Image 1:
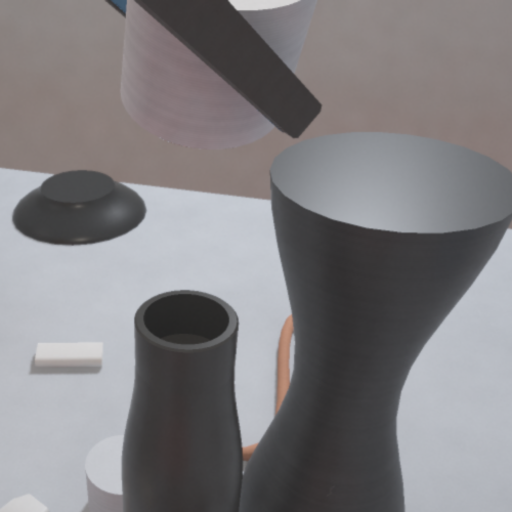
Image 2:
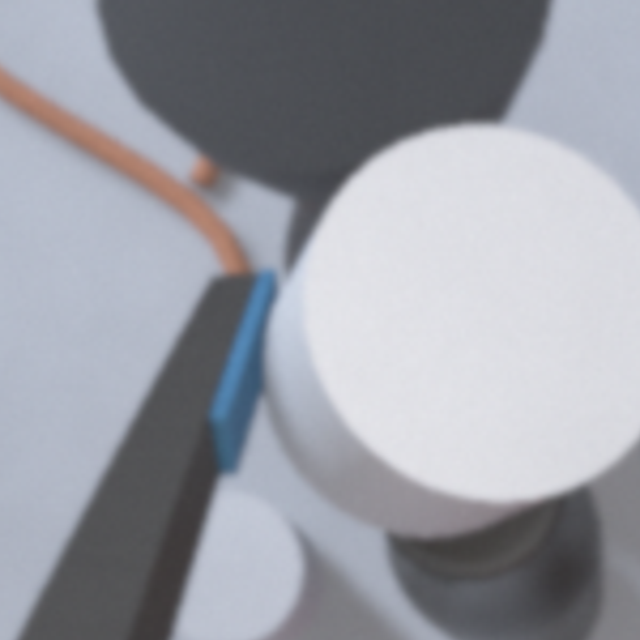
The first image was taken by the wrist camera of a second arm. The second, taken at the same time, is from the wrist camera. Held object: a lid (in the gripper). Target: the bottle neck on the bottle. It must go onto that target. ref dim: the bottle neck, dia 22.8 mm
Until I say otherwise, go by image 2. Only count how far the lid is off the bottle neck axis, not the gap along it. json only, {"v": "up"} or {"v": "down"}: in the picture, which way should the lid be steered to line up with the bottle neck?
{"v": "down"}
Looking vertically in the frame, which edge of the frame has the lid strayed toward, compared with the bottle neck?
The top edge
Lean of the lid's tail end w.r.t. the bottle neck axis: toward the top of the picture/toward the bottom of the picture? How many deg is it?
1° down
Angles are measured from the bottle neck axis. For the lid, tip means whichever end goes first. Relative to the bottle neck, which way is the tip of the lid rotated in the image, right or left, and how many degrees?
Left, 19 degrees
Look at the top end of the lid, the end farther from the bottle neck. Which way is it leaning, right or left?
Right
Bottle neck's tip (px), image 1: (186, 317)
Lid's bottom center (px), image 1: (201, 96)
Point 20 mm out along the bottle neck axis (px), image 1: (188, 238)
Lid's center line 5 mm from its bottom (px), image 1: (205, 71)
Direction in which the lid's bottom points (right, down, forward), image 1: [-0.04, 0.59, 0.81]
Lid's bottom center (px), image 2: (422, 375)
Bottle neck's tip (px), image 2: (467, 484)
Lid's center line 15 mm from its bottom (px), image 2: (464, 337)
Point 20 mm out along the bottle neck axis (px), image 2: (451, 452)
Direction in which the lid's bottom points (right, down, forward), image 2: [-0.33, 0.28, 0.90]
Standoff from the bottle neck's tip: 48.5 mm
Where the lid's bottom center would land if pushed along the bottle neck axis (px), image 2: (467, 470)
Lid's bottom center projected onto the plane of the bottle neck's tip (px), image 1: (192, 316)
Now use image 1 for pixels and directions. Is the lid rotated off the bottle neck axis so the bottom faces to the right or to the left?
Left
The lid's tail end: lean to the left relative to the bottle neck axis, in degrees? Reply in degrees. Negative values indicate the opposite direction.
-7
